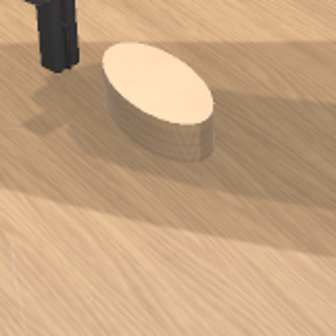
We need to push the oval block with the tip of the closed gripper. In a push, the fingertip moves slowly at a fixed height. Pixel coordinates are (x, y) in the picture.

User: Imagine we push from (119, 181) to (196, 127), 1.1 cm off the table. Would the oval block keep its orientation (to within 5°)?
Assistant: No
